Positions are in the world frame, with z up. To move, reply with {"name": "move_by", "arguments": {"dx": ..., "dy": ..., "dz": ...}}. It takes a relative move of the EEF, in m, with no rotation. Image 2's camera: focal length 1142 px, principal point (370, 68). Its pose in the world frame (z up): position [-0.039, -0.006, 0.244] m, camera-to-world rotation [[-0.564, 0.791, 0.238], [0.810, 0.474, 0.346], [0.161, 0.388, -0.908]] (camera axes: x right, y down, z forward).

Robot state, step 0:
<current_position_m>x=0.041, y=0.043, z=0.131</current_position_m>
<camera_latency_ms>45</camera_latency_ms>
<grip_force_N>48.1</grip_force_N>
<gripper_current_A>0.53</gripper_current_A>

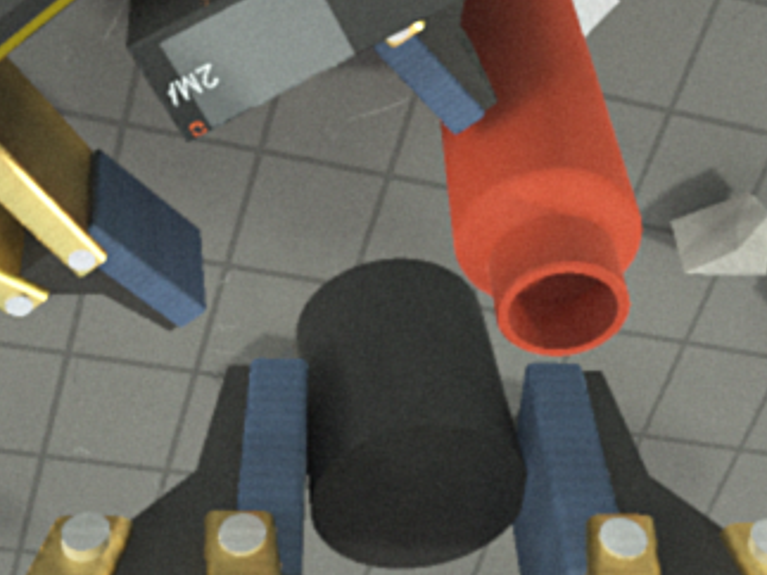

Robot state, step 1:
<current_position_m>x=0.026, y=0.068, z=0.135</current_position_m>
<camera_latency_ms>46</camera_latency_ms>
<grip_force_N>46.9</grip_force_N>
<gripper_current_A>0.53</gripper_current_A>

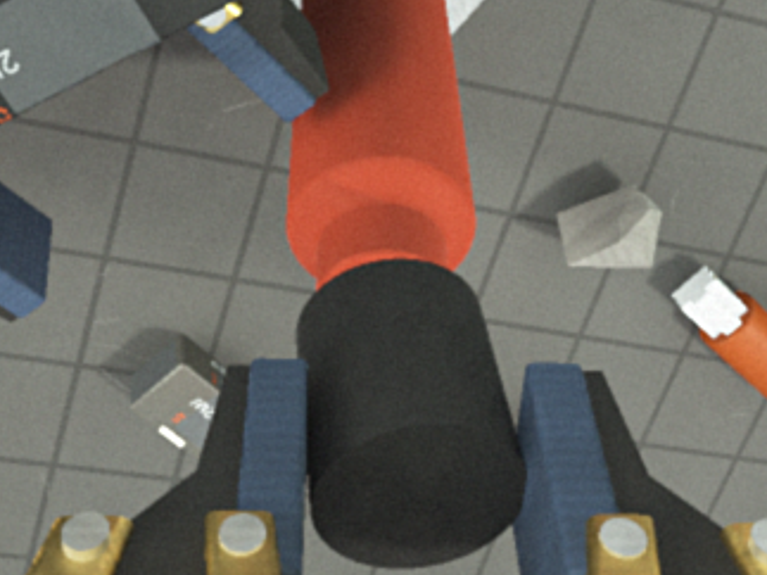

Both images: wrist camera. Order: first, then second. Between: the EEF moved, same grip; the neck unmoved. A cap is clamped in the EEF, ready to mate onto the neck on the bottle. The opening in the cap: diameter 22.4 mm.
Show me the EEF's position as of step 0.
x=0.041, y=0.043, z=0.131

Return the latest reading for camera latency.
46 ms

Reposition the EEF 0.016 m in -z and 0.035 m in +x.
{"name": "move_by", "arguments": {"dx": 0.035, "dy": 0.000, "dz": -0.016}}

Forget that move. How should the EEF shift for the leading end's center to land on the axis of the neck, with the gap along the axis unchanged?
{"name": "move_by", "arguments": {"dx": 0.014, "dy": 0.010, "dz": -0.004}}
